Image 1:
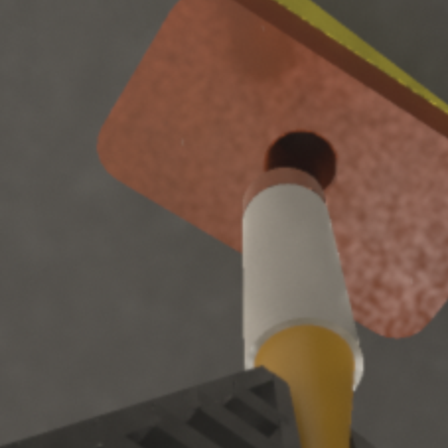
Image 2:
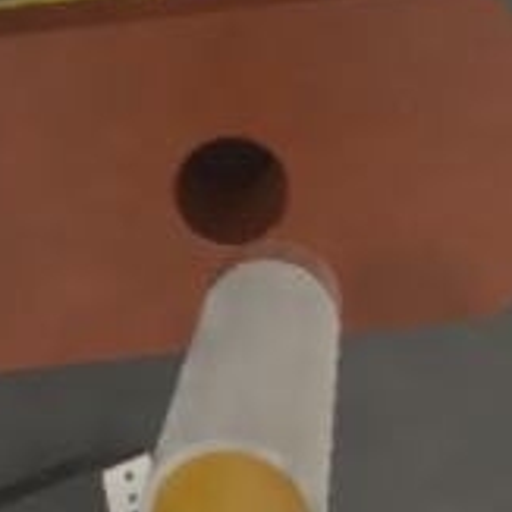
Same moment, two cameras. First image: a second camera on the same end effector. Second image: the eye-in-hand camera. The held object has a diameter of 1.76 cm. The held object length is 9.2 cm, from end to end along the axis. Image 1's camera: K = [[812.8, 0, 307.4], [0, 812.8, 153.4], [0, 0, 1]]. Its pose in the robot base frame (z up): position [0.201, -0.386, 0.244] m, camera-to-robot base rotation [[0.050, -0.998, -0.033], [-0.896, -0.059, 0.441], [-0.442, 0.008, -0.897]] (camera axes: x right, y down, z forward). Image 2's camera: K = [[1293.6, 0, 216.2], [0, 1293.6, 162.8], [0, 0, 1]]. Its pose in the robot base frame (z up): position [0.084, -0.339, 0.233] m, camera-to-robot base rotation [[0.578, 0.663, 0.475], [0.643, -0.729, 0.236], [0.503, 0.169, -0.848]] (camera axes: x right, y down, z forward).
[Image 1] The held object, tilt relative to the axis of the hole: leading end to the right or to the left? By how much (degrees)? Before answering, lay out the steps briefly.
Leading end at (284, 204)
50 mm back along its center line: (301, 342)
If it were straight, that would be at (268, 325)
The difference has a component of 34.5 px to the right
At about 6.47 px/mm, that's 34.5 / 6.47 = 5.3 mm
Its rear end leans asin(5.3 / 50) = 6° that way, so its leading end points to the left
Final answer: left, 6 deg

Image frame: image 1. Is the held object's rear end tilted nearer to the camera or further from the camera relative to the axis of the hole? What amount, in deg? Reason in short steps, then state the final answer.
Leading end at (284, 204)
50 mm back along its center line: (301, 342)
If it were straight, that would be at (268, 325)
The difference has a component of 14.8 px further from the camera
At about 5.69 px/mm, that's 14.8 / 5.69 = 2.6 mm
Its rear end leans asin(2.6 / 50) = 3° that way, so its leading end points nearer to the camera
Final answer: further, 3 deg

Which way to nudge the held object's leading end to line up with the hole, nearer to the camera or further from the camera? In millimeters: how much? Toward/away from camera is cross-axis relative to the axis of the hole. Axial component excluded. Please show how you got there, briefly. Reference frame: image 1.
Image 1: leading end at (284, 204), hole at (301, 165)
Image 2: leading end at (275, 297), hole at (231, 193)
Let g be the gap along the axis, d the offset away from image 1's camera, and s the offset to the right in image 1
s ≈ -3.1 mm
In image 1 it looks 8.4 mm out along the axis: 0.33 g + 0.94 d + 0.02 s = 8.4
In image 2 it looks 14.3 mm out along the axis: 0.28 g - 0.82 d + 0.5 s = 14.3
Solving: g = 40.9 mm, d = -5.4 mm
Final answer: further, 5.4 mm
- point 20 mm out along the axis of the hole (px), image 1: (299, 193)
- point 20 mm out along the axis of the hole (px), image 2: (232, 231)
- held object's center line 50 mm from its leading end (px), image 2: (237, 488)
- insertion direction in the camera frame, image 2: [0.00, -0.26, 0.97]
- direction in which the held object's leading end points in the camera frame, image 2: [0.12, -0.28, 0.95]
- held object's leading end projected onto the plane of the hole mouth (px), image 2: (264, 208)
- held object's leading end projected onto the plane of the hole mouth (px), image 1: (291, 145)
